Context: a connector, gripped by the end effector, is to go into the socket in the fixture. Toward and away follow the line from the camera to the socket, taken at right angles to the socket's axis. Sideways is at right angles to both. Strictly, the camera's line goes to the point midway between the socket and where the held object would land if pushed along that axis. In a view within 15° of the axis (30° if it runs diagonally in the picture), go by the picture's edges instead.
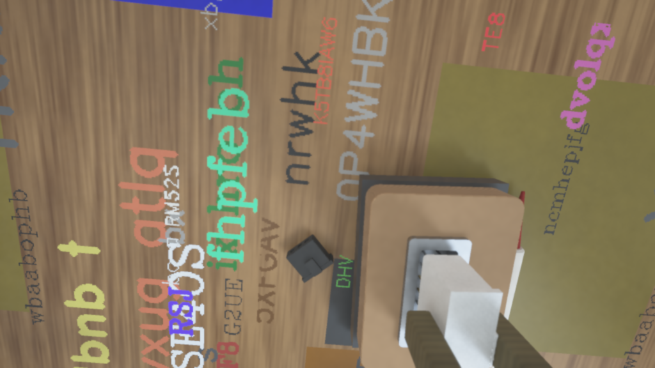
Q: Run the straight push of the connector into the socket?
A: Yes. It's lined up and straight, so guide it straight in.
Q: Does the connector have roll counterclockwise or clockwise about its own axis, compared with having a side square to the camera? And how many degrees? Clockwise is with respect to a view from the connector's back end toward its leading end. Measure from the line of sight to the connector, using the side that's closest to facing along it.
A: Clockwise, 33°
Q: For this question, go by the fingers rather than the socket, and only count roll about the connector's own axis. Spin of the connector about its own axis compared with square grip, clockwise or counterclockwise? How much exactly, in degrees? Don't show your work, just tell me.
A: 0°
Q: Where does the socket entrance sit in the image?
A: [433, 296]
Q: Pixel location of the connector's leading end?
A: [436, 301]
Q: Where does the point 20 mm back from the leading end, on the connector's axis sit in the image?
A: [459, 339]
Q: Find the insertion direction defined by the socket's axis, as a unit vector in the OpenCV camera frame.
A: [-0.01, -0.23, 0.97]
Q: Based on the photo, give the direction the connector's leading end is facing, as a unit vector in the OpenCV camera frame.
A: [-0.01, -0.23, 0.97]
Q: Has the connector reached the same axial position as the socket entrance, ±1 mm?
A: No
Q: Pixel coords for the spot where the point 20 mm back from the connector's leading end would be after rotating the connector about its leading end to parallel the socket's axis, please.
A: [459, 339]
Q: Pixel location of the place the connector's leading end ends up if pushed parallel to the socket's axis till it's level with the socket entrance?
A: [433, 296]
